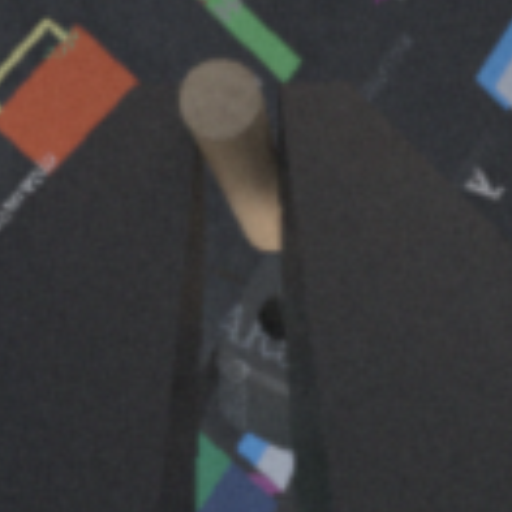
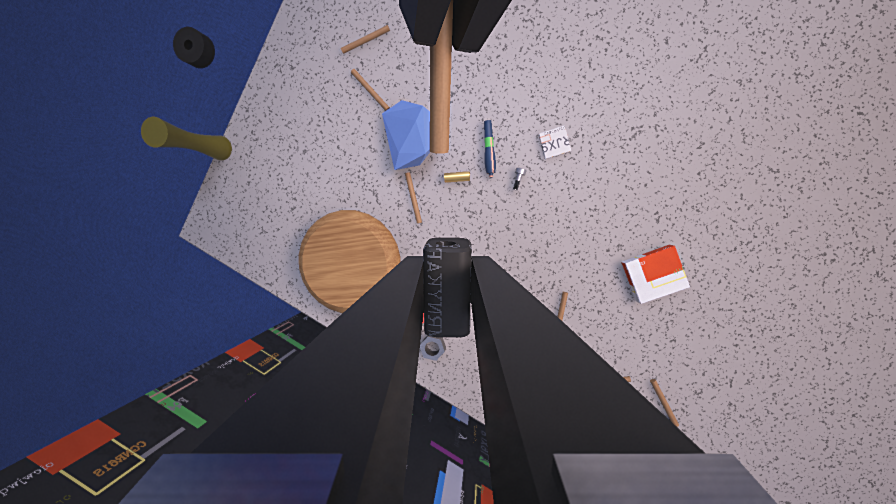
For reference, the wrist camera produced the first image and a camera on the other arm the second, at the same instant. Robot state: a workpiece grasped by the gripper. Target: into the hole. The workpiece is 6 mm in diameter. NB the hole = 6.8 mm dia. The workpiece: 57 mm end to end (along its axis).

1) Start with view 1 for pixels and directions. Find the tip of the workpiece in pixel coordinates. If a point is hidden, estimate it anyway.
(270, 224)
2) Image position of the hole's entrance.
(283, 317)
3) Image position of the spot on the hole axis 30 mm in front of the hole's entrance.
(288, 228)
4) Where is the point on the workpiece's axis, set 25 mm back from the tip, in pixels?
(253, 181)
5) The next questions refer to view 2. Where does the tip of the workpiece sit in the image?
(439, 151)
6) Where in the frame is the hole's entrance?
(445, 243)
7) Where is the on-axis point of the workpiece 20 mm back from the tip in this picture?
(440, 80)
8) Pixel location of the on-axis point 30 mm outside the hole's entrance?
(446, 149)
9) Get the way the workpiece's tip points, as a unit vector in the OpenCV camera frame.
[-0.03, 0.88, 0.47]
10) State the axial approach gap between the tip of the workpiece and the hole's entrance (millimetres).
29.5
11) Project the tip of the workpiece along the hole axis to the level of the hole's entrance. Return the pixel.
(439, 243)
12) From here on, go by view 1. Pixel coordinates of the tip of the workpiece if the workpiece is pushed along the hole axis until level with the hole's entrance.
(267, 311)
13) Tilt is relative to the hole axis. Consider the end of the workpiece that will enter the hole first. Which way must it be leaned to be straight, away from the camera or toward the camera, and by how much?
Toward the camera, 14°
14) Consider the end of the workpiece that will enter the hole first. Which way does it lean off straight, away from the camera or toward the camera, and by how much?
Away from the camera, 14°
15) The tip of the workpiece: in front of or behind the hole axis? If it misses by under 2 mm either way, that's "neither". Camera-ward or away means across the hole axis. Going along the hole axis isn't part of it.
neither
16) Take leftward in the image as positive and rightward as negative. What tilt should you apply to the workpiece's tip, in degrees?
4°
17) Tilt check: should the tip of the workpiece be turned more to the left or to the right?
left
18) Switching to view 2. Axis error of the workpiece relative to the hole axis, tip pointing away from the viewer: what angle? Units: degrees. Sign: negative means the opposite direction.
14
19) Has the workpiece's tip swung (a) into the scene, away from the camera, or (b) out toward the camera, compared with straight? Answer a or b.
a
